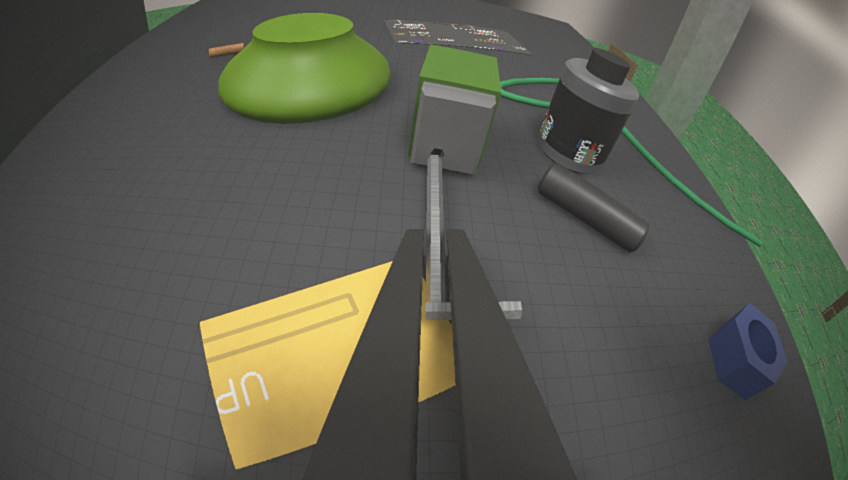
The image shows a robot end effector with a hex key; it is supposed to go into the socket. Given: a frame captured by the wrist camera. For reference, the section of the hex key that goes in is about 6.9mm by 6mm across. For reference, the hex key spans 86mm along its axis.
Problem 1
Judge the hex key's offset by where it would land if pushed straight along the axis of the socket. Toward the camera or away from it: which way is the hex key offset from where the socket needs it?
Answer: Away

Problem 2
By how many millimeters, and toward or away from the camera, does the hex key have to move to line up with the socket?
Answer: 3.0 mm toward the camera.

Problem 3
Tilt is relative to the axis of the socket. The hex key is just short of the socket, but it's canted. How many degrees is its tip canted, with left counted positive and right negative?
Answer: +6°

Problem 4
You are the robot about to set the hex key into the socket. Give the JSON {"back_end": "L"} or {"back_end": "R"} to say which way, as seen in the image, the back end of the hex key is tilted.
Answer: {"back_end": "R"}

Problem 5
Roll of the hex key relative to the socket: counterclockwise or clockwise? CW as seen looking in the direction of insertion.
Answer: Counterclockwise

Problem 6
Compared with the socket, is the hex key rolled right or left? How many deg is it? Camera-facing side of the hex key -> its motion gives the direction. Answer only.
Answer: Left, 9°

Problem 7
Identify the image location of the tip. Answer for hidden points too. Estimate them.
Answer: (434, 159)

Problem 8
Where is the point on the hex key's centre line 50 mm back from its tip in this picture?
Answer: (435, 237)

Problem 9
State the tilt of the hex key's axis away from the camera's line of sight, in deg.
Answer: 37°

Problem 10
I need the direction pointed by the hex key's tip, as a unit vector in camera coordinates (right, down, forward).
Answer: [0.00, -0.77, 0.64]

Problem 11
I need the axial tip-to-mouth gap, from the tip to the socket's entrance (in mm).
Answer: 0.5 mm

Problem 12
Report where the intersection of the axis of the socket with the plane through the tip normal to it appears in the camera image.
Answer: (437, 154)

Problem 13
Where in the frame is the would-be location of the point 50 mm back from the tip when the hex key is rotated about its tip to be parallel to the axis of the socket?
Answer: (422, 235)

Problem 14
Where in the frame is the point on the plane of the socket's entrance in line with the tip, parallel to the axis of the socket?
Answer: (434, 158)
